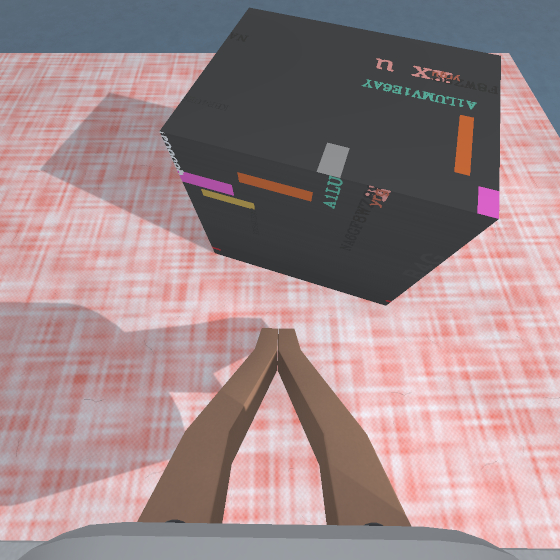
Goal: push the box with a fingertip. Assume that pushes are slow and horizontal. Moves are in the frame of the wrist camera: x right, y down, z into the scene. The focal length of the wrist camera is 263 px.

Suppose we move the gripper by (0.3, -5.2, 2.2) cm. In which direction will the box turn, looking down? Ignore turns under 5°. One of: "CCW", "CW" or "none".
CW

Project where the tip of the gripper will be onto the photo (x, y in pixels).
(283, 243)

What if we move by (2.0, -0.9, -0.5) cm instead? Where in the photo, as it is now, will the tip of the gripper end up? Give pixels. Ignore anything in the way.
(317, 323)

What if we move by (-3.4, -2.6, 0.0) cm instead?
(212, 288)
